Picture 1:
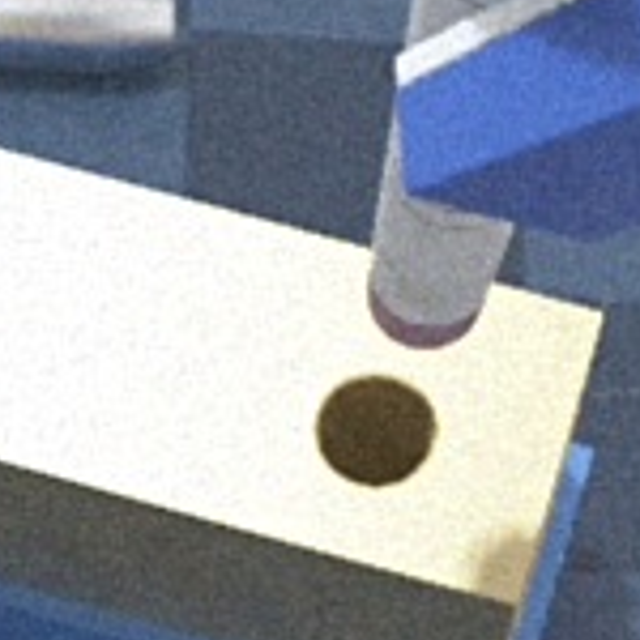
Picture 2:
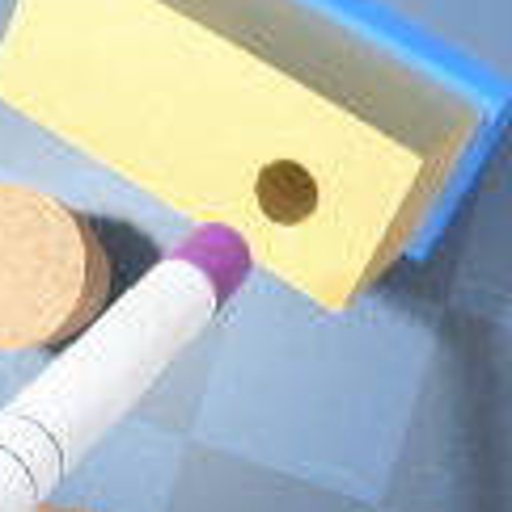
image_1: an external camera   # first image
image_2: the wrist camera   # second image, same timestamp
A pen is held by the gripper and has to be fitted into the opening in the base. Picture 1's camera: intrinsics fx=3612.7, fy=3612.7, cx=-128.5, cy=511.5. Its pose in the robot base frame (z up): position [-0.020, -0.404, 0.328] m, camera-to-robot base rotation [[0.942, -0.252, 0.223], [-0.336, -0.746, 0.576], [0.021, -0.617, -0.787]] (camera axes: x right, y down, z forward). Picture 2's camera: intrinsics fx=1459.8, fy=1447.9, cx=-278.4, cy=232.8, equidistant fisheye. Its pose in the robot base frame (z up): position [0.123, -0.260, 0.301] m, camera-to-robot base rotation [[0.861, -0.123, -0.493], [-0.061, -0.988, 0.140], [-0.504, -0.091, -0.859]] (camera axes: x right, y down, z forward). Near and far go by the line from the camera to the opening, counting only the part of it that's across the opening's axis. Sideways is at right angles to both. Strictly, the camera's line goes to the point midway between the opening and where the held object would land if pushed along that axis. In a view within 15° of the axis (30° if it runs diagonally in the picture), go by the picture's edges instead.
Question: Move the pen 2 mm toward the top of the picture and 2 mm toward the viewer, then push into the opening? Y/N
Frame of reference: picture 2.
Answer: No. That move goes the wrong way. Tilt the pen's rear end 7 degrees toward the top of the picture and 7 degrees toward the viewer, pivoting on its leading end. Shift the pen 2 mm toward the top of the picture and 2 mm away from the viewer. Then guide it straight in.
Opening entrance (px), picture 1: (375, 429)
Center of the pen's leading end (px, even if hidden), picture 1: (424, 295)
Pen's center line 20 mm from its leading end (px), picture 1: (437, 247)
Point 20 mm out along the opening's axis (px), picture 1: (381, 354)
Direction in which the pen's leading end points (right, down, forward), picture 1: [0.11, 0.12, 0.99]
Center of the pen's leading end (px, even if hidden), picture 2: (221, 252)
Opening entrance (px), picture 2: (284, 193)
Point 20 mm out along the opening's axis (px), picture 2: (236, 225)
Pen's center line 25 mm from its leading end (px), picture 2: (136, 340)
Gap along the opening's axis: 33 mm
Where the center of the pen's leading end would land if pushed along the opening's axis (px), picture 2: (304, 196)
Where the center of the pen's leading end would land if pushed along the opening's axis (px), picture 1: (410, 424)
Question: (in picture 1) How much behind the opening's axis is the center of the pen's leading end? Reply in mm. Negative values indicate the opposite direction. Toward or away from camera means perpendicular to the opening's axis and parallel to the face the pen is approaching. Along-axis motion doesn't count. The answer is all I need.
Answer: 1
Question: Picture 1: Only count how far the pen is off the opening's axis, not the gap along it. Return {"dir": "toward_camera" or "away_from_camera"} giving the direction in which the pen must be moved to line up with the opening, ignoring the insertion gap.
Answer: {"dir": "toward_camera"}
